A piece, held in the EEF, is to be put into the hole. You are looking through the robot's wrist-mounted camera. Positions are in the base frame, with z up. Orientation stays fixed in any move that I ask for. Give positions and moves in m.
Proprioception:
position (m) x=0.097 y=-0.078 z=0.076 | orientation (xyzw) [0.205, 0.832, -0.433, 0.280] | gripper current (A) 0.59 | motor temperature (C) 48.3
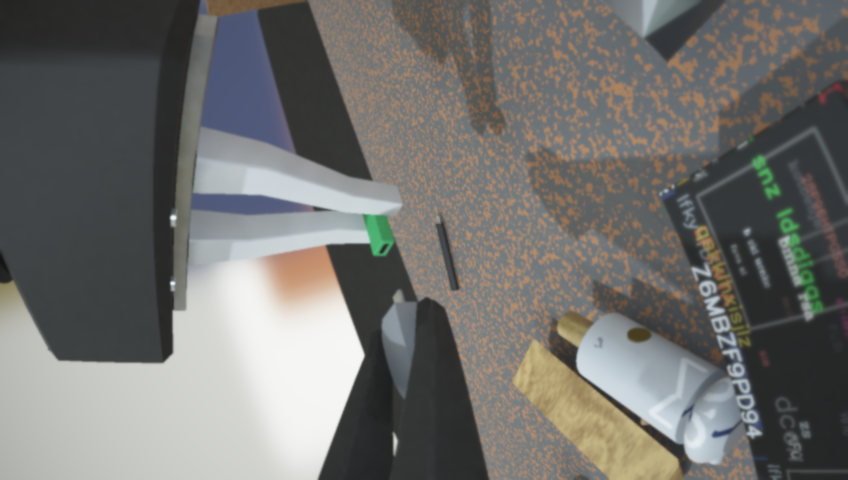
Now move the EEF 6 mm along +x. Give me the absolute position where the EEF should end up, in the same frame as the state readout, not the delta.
x=0.103 y=-0.078 z=0.076
